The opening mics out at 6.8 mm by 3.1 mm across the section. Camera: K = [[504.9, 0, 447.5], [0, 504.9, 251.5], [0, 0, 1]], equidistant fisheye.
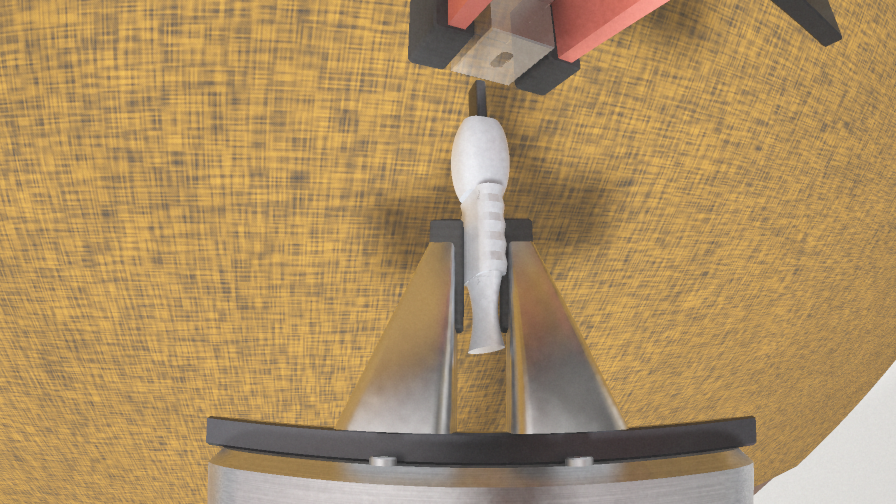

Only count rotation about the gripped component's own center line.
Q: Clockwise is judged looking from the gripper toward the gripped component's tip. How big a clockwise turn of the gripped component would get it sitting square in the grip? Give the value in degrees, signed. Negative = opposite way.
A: -20.8
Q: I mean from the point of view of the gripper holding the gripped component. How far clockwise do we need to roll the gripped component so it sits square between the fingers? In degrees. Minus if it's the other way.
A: -20.8
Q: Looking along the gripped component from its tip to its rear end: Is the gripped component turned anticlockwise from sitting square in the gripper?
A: Yes
